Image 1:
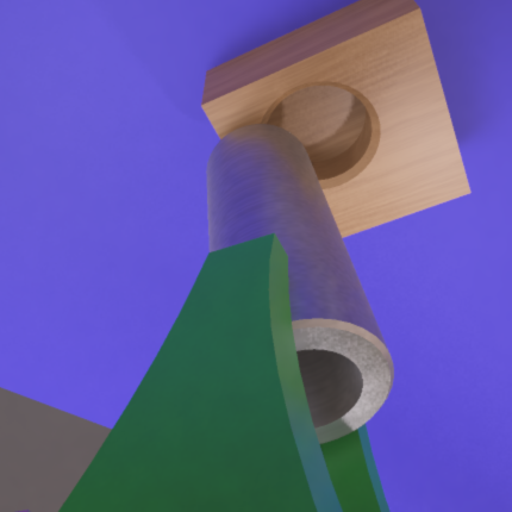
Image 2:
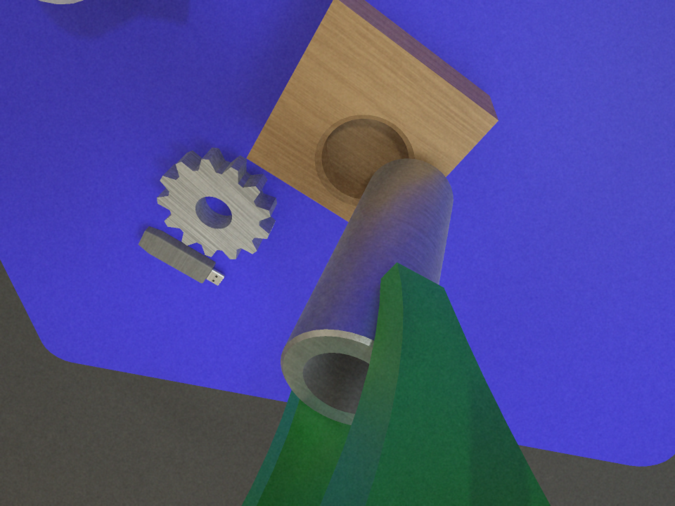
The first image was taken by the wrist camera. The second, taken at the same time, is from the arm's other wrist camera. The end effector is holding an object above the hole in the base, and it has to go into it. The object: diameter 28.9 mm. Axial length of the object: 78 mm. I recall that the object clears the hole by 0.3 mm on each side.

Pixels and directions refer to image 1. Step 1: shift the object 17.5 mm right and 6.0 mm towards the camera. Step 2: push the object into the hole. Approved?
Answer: Not yet. Tilt the object's back end 6° left and 5° away from the camera, pivoting on its tip. Then make that move, and guide it straight in.
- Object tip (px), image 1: (258, 173)
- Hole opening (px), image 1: (318, 139)
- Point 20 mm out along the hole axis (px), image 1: (327, 179)
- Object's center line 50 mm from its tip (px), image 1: (282, 283)
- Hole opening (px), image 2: (364, 164)
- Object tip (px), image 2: (408, 198)
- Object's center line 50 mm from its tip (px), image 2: (376, 295)
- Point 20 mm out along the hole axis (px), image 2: (356, 193)
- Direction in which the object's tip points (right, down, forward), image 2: [0.29, -0.57, 0.77]
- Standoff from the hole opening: 4.2 mm
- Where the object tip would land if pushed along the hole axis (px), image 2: (409, 192)
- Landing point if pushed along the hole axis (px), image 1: (258, 165)
